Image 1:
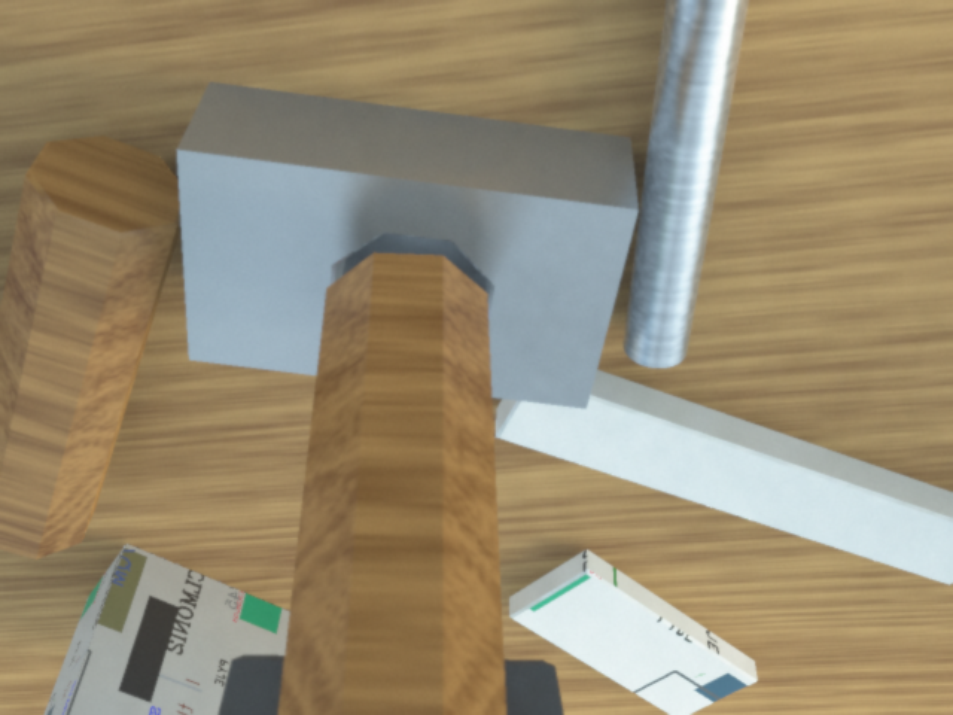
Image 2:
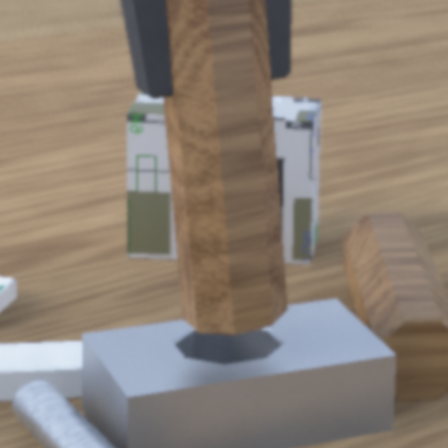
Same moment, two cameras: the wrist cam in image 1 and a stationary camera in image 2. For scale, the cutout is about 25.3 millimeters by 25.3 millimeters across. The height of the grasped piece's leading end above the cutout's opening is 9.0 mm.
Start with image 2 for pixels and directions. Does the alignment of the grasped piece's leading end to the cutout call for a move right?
no
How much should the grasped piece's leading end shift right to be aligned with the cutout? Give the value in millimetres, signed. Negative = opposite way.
-1.8
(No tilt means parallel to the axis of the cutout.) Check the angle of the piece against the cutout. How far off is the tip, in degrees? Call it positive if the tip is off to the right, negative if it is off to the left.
+5°
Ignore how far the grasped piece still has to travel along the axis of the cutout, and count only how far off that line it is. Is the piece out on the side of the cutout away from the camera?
No
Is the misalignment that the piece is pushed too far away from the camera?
No
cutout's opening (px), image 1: (410, 302)
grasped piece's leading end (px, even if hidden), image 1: (406, 312)
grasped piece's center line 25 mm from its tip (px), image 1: (402, 432)
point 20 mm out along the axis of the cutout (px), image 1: (398, 383)
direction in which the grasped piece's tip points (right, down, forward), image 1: [-0.01, -0.69, 0.72]
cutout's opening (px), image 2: (228, 342)
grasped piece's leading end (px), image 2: (236, 317)
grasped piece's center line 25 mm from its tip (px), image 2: (228, 226)
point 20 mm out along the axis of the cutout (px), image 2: (229, 271)
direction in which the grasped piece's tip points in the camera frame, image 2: [0.01, 0.96, 0.27]
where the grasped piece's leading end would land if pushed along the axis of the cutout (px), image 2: (235, 349)
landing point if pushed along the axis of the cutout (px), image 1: (411, 278)
